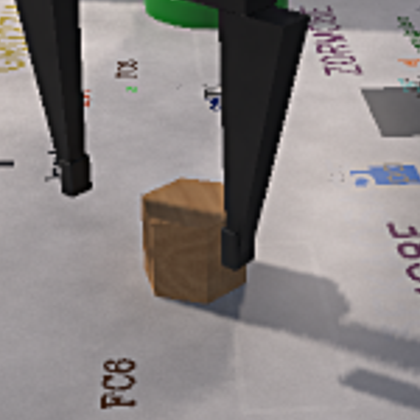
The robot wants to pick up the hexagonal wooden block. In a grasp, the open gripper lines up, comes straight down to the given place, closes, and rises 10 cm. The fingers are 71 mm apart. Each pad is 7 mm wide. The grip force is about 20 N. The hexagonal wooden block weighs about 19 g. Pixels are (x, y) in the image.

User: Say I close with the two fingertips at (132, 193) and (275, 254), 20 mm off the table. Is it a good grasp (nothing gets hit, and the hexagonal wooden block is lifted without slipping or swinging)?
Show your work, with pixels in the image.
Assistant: Way in: clear.
The fingers overlap it by 11 mm from their tips.
Width at the pads: 34 mm
Once gripped, the pads press on it head-on.
Weight: about 19 g
Center of mass: (194, 239), 6 mm horizontally from the middle of where it's gripped
The pads can hold that.
Answer: Yes.
